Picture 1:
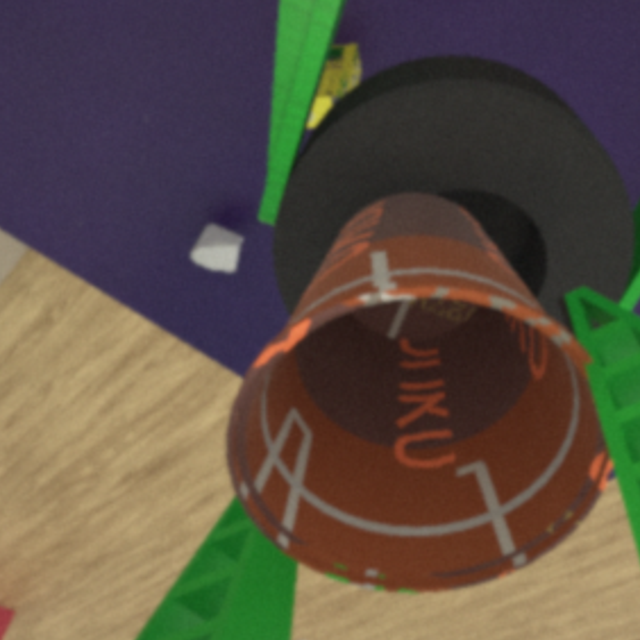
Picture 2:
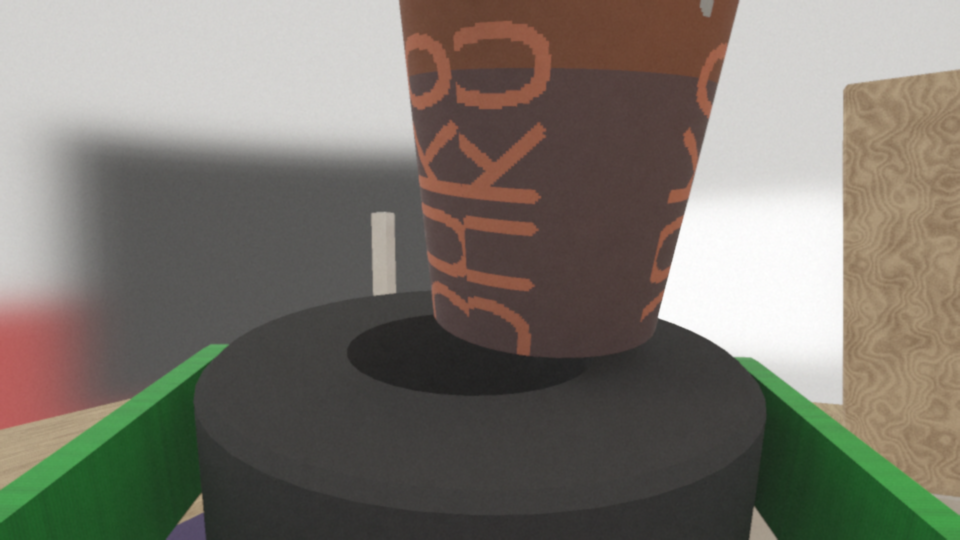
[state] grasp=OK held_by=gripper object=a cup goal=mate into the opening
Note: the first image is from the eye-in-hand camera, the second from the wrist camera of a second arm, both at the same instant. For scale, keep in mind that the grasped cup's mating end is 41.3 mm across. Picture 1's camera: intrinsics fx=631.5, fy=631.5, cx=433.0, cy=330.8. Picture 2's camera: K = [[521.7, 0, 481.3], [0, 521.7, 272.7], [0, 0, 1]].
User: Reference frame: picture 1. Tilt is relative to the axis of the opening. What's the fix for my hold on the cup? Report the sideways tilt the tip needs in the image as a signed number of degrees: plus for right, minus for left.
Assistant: 2°
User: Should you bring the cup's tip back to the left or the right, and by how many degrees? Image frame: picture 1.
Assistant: The right, 2°
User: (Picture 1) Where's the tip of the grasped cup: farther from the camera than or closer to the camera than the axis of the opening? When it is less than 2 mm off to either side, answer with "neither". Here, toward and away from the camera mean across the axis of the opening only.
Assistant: Closer
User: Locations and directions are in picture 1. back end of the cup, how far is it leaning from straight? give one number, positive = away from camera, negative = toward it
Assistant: -4°
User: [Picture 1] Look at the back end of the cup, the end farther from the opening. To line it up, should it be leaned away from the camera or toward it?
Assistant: Away
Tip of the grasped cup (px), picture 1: (412, 271)
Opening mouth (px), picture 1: (462, 270)
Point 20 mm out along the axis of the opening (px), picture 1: (468, 309)
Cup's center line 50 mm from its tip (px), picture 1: (419, 379)
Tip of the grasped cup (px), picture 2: (542, 312)
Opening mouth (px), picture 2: (471, 345)
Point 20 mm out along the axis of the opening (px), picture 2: (473, 240)
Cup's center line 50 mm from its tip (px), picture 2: (560, 26)
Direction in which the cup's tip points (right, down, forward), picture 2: [-0.03, 0.96, 0.27]
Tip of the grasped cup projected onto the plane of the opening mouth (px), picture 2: (540, 343)
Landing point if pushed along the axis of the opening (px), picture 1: (412, 260)
